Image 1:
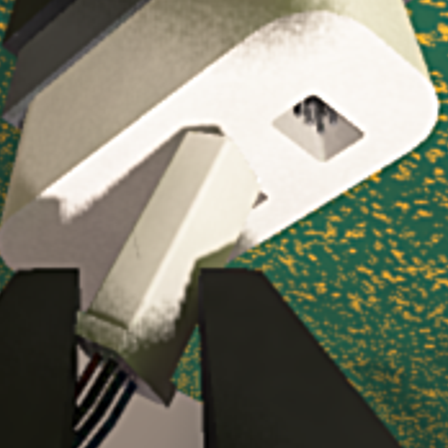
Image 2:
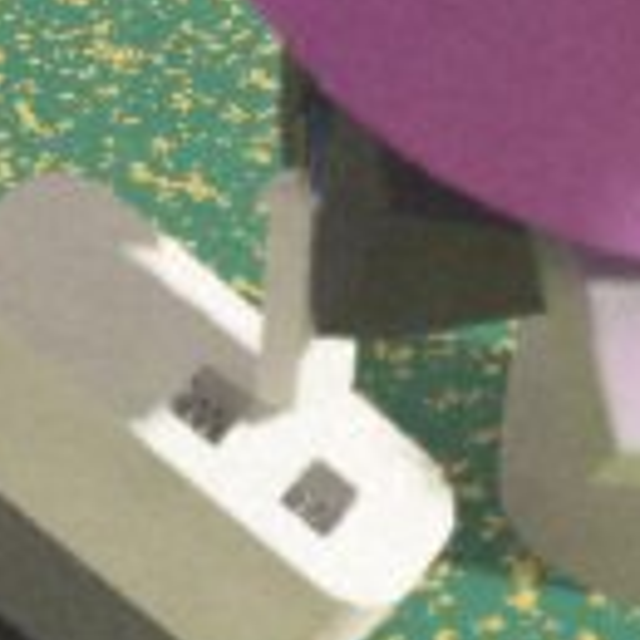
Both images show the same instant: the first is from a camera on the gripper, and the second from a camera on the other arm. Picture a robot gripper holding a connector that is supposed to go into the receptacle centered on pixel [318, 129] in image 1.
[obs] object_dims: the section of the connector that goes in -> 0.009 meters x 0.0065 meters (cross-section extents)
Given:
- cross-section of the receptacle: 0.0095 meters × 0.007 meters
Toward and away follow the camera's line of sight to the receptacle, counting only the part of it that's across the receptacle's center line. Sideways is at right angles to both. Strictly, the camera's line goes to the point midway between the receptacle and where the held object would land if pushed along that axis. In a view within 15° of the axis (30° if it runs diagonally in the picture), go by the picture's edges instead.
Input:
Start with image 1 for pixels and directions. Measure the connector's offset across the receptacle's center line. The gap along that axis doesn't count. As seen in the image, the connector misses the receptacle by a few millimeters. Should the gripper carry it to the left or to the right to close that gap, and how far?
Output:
To the right, 11.0 mm
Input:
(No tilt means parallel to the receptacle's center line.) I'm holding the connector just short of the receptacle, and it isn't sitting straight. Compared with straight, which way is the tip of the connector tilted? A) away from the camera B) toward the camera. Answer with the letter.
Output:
B
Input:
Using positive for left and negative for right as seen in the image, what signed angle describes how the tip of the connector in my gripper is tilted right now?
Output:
-28°
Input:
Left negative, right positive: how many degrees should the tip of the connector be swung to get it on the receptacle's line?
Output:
-28°
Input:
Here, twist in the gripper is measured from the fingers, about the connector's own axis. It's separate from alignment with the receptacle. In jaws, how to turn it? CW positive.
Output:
+33°
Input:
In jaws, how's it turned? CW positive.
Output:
-33°
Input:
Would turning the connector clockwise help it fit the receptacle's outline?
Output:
No.
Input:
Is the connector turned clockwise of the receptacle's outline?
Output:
Yes.
